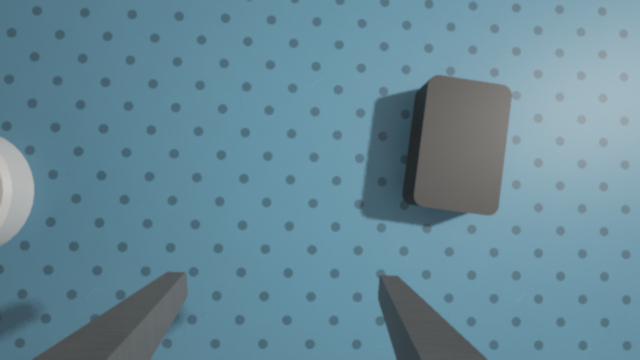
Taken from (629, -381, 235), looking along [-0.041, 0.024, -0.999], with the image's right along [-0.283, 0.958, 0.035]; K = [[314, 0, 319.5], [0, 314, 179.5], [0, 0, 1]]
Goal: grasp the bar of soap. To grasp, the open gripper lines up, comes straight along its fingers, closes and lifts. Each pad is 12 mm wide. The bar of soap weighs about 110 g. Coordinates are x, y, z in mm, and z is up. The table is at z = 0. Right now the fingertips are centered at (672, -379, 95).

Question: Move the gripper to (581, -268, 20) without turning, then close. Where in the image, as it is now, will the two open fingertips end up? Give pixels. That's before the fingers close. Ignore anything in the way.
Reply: (423, 167) and (541, 171)

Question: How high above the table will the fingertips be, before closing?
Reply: 20 mm

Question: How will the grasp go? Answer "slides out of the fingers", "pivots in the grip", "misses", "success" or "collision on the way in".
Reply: collision on the way in

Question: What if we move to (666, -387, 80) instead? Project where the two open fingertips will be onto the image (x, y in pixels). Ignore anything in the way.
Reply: (188, 257) and (361, 260)

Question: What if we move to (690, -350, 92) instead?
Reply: (242, 338) and (428, 340)

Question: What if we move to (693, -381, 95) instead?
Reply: (170, 327) and (363, 329)
